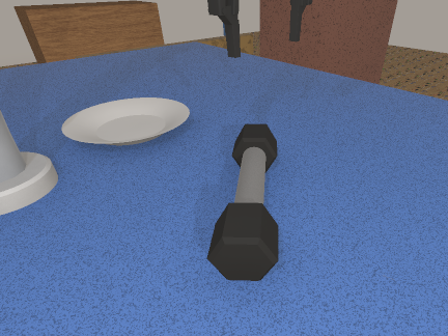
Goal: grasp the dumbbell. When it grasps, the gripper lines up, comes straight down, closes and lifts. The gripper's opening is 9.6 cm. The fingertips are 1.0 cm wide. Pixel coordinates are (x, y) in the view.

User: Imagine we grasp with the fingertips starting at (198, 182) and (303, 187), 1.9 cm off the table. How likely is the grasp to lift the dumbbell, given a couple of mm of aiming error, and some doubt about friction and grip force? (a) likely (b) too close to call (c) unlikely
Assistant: b
